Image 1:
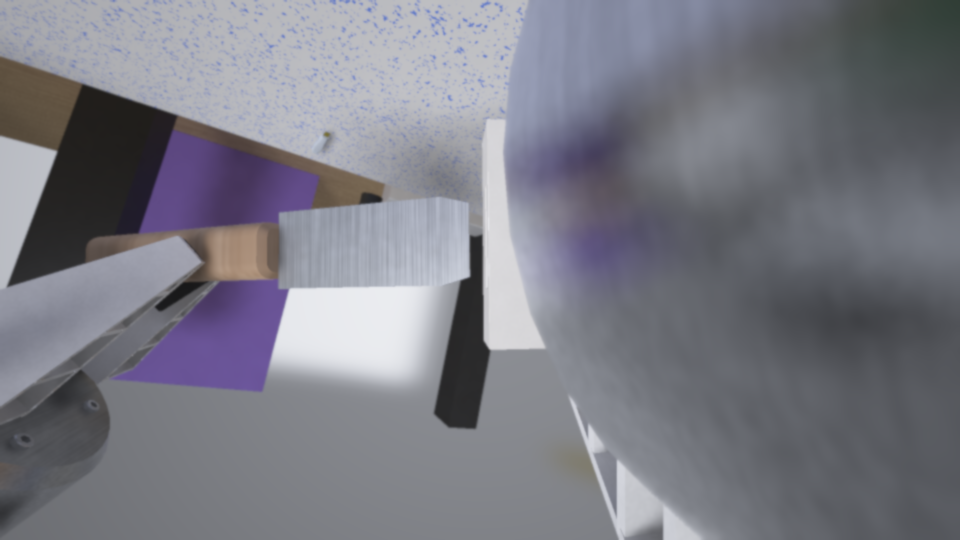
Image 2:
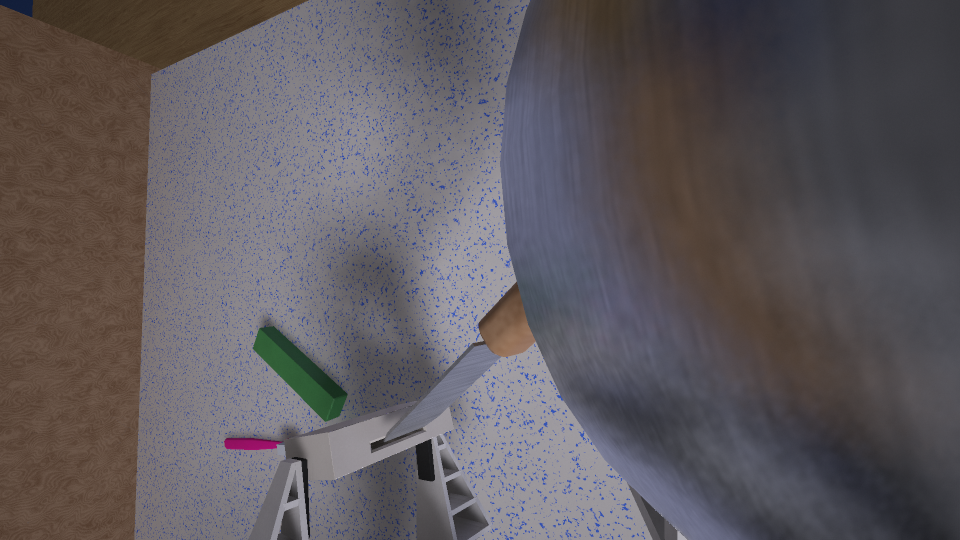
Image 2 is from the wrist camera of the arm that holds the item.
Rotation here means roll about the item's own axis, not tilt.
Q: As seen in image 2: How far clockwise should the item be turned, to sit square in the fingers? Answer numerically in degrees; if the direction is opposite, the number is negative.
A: 0
